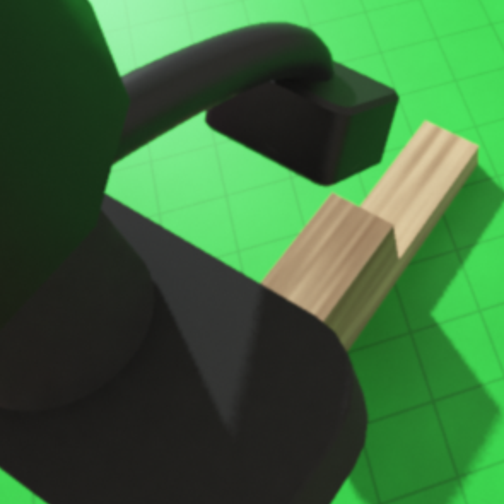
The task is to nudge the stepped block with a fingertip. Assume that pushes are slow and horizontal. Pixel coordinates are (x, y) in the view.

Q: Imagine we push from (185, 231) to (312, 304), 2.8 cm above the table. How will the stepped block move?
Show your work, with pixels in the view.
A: In the view, it goes mostly right.
The center of mass is at (356, 257). Projected to the push's height, it's at (353, 245).
The push's line passes below the center of mass.
Pushing right, below the center of mass, turns it counterclockwise.
Answer: It slides, and turns counterclockwise by about 20° (seen from above).
